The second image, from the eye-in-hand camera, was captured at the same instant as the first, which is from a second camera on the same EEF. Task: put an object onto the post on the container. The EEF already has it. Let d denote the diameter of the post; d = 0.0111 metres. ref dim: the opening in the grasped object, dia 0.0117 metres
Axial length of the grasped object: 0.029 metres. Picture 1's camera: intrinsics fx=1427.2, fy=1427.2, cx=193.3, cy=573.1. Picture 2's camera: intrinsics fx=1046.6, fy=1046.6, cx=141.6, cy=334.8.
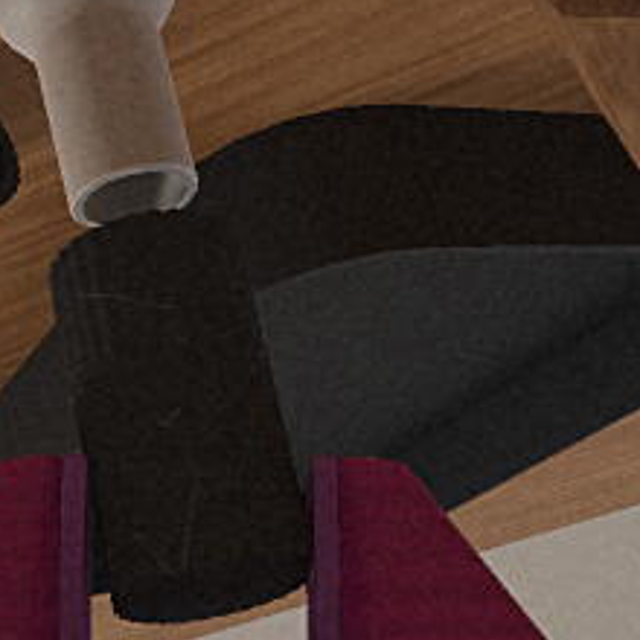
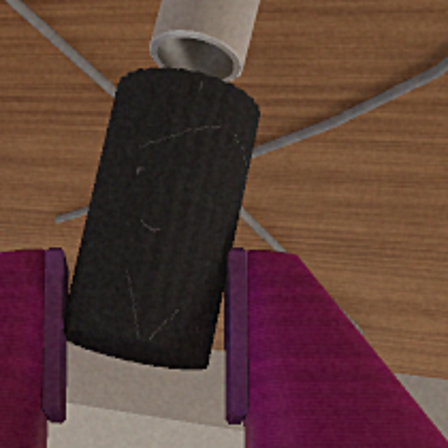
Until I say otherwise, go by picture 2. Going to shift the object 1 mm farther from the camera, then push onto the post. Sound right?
No. Tilt the object's back end 2° left and 5° closer to the camera, pivoting on its leading end. Then make that move, and guide it straight on.
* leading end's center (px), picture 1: (144, 263)
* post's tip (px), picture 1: (134, 199)
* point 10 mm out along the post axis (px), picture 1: (161, 307)
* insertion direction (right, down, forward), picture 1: [-0.23, -0.95, 0.19]
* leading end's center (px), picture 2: (188, 101)
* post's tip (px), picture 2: (195, 60)
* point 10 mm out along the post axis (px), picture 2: (175, 137)
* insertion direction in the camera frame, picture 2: [0.24, -0.94, 0.26]
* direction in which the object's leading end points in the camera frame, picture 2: [0.21, -0.96, 0.17]
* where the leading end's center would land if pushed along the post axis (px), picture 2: (199, 58)
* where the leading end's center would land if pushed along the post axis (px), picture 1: (129, 203)

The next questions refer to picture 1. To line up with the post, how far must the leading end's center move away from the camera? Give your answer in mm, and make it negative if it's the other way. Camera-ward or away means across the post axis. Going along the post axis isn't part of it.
-1

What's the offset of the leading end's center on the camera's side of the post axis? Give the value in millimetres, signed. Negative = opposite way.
-1
